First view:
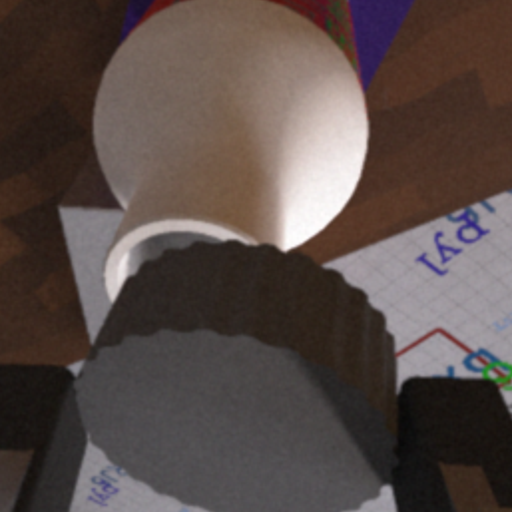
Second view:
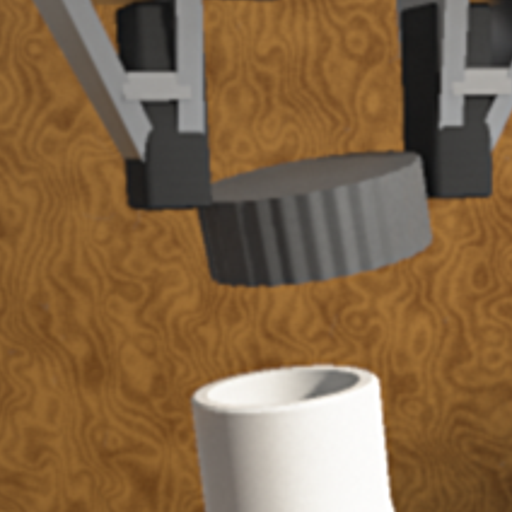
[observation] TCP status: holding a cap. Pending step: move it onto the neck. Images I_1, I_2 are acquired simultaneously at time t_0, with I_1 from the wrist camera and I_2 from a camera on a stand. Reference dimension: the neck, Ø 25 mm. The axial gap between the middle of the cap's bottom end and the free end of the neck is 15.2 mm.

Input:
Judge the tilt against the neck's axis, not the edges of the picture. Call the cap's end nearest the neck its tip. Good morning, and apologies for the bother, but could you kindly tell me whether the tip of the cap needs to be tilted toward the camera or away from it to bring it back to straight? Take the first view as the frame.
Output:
Away
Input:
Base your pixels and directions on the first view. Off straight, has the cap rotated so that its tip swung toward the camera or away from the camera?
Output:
Toward the camera
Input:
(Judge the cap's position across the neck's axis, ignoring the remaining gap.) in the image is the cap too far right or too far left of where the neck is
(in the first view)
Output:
too far right
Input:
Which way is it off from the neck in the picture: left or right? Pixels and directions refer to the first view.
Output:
Right
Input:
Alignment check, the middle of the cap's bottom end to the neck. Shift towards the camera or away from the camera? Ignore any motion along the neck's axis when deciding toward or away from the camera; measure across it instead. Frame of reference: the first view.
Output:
Away
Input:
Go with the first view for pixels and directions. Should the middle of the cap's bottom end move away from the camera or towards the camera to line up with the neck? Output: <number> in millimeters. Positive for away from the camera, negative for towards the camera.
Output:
+7.8
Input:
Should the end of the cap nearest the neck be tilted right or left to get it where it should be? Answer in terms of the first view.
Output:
left
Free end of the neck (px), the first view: (191, 291)
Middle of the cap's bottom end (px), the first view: (249, 349)
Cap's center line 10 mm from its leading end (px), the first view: (230, 431)
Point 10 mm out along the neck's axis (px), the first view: (177, 346)
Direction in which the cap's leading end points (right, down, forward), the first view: [0.20, -0.62, 0.76]
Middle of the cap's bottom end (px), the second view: (320, 257)
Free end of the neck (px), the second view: (284, 386)
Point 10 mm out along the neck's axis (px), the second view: (275, 311)
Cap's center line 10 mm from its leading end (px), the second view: (308, 183)
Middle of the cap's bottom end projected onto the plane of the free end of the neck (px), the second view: (332, 367)
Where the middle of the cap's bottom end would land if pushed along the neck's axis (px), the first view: (259, 259)
